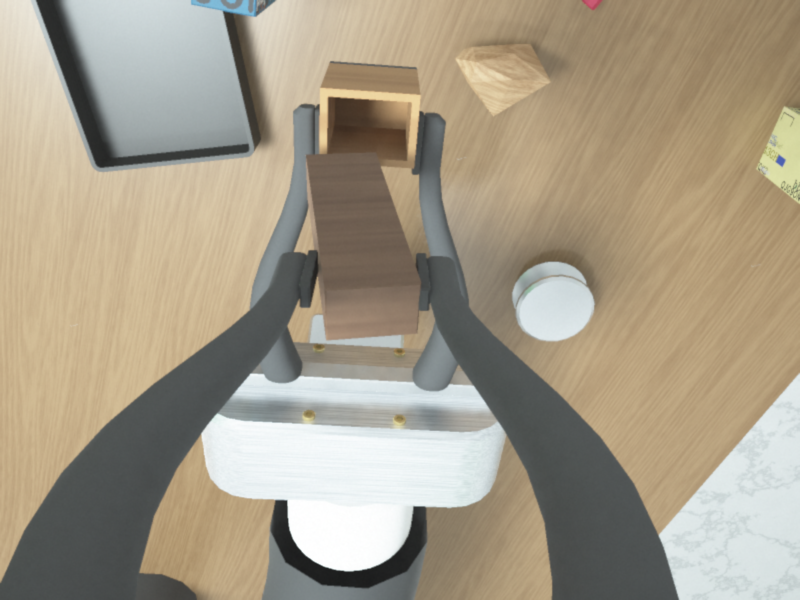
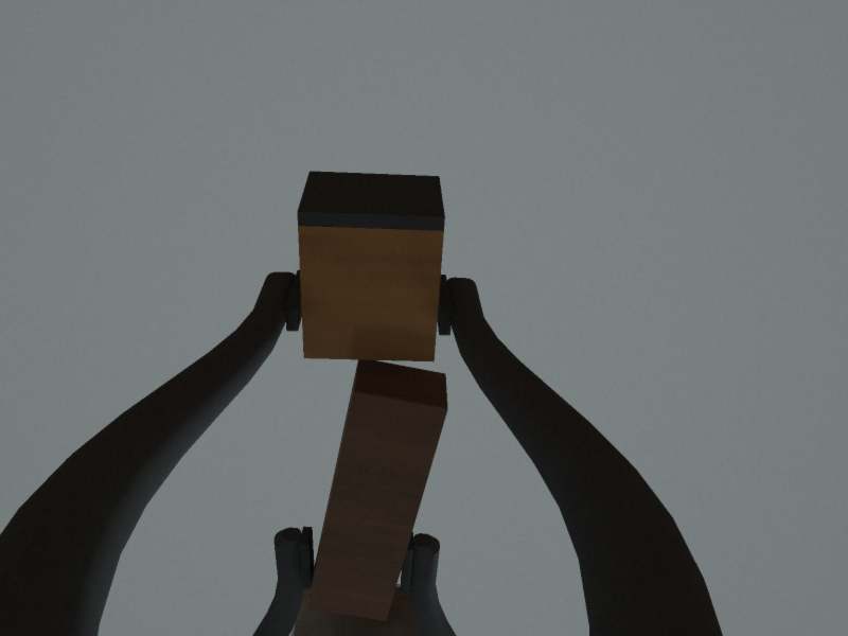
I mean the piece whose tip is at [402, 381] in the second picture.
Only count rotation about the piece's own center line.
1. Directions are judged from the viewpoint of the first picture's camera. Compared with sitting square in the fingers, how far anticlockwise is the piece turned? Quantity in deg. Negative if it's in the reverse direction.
0
